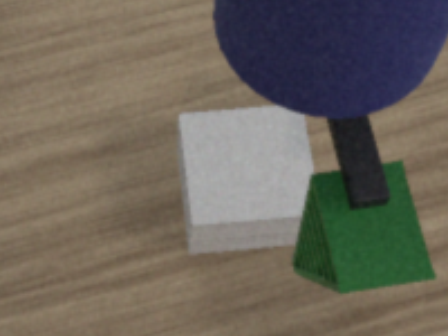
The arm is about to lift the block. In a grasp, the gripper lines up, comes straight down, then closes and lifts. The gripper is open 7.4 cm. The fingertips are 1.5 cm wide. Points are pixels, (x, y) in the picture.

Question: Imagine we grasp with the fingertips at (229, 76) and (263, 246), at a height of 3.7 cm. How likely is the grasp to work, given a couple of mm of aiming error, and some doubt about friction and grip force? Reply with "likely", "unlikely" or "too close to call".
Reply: unlikely
